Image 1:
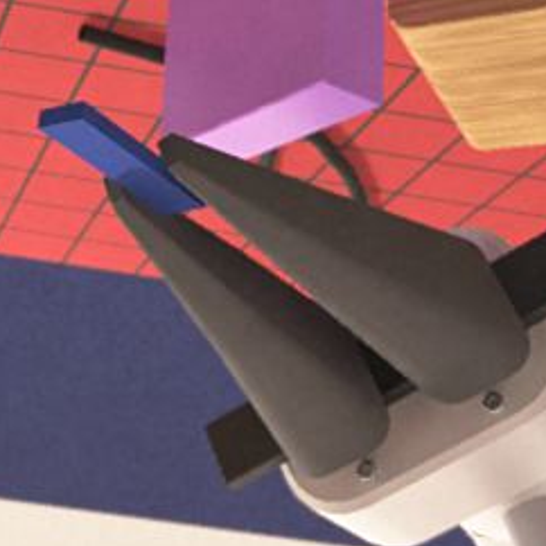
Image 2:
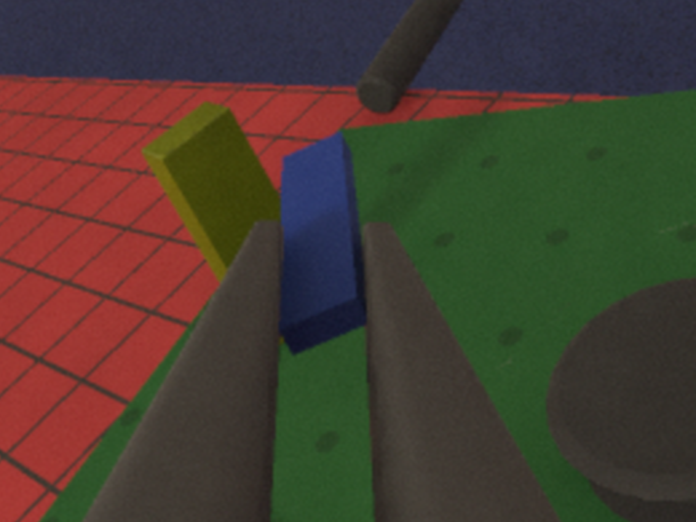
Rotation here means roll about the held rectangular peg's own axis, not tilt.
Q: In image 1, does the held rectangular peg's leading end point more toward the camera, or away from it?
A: Toward
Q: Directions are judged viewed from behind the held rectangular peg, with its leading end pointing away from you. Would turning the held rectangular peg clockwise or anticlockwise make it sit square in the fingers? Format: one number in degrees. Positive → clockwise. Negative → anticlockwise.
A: 26
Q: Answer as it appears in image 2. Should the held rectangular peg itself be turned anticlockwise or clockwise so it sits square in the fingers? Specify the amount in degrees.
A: Clockwise, 26°
